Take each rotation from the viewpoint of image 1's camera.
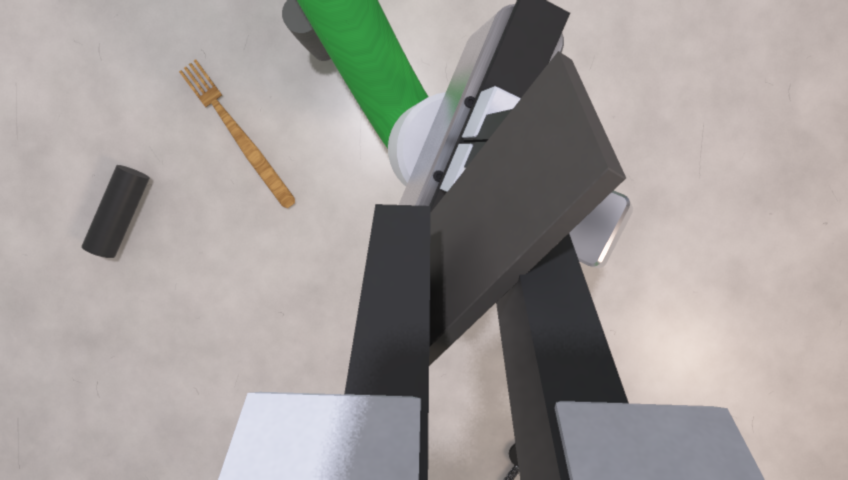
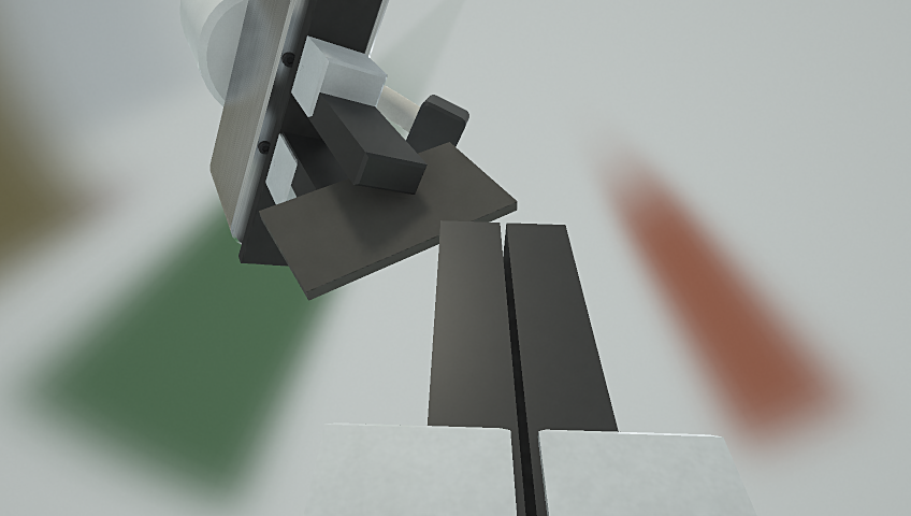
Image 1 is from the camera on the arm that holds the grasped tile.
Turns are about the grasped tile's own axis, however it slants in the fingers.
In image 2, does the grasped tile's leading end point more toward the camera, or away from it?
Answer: Toward

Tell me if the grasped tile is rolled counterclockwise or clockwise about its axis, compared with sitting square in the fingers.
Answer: Clockwise

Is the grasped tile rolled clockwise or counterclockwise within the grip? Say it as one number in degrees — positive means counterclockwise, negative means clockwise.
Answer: -29
